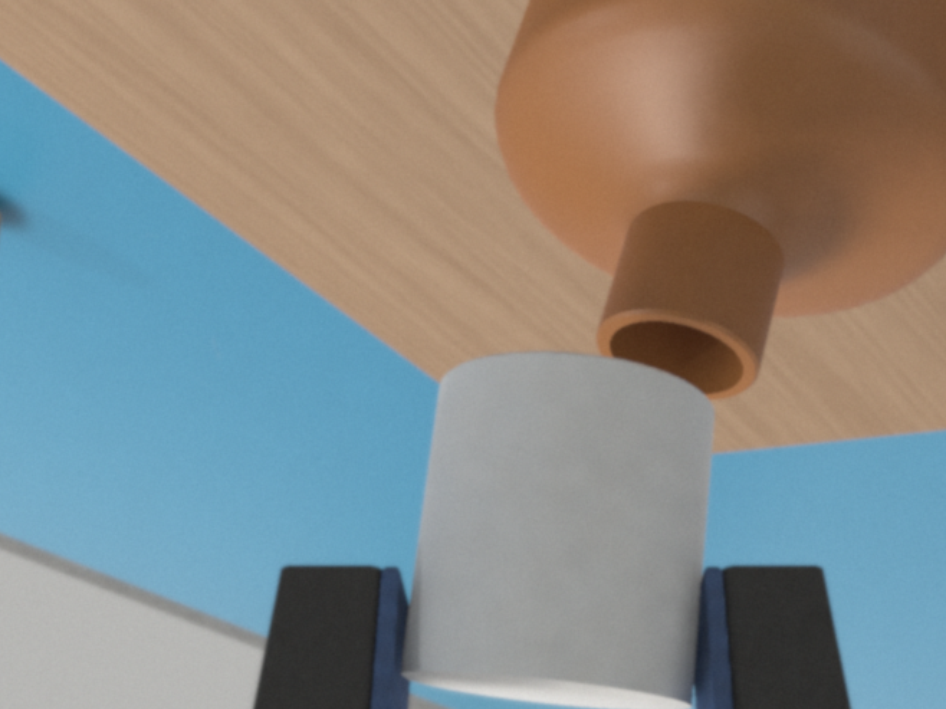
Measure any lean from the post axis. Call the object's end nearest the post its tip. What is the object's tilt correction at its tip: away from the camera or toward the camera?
The tip needs 7° away from the camera.
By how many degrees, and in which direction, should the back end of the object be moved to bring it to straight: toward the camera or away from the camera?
7°, toward the camera
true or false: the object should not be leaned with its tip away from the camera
false
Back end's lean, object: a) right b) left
a
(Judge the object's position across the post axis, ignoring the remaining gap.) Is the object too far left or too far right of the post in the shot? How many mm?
Left, 7.6 mm
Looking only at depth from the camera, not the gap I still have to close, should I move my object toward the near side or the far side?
Toward the far side.
